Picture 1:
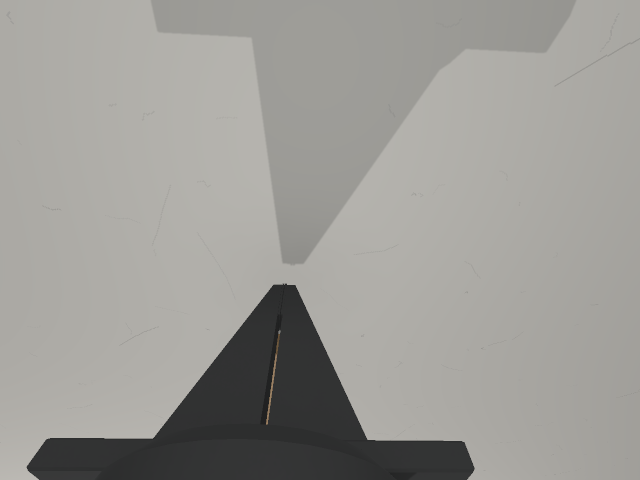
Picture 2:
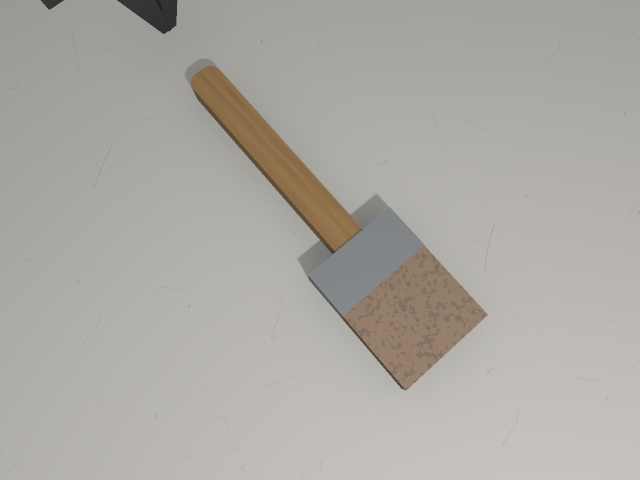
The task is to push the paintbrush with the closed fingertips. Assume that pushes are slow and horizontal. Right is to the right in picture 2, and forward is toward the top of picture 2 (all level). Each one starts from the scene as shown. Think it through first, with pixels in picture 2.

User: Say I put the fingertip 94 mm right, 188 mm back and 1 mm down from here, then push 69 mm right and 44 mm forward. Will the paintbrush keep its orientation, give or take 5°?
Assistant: Center of mass: (345, 239)
Path: (333, 369) to (469, 277)
Looking along the push, its line passes 50 mm right of the center of mass.
Pushing on the right turns it counterclockwise.
Answer: No.

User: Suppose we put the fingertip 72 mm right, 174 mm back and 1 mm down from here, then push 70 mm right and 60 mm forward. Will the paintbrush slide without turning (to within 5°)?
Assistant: Center of mass: (345, 239)
Path: (288, 340) to (426, 221)
Looking along the push, its line passes 20 mm right of the center of mass.
Pushing on the right turns it counterclockwise.
Answer: No

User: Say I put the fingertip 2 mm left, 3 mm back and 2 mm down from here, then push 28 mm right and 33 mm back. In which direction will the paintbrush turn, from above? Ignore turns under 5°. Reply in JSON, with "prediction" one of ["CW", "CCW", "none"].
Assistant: Center of mass: (345, 239)
Path: (162, 31) to (209, 84)
The line of the push goes through the center of mass.
That leaves almost no lever to turn it.
Answer: {"prediction": "none"}

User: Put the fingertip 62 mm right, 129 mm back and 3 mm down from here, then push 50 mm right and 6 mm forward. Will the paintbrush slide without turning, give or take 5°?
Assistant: Center of mass: (345, 239)
Path: (269, 250) to (368, 239)
Looking along the push, its line passes 1 mm right of the center of mass.
That leaves almost no lever to turn it.
Answer: Yes.

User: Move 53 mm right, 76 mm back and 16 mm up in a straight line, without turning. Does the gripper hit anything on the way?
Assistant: Path of the gripper's tip: (165, 25) to (252, 136)
Height above the table: 9 mm to 25 mm
Nothing is in the way.
Answer: No.
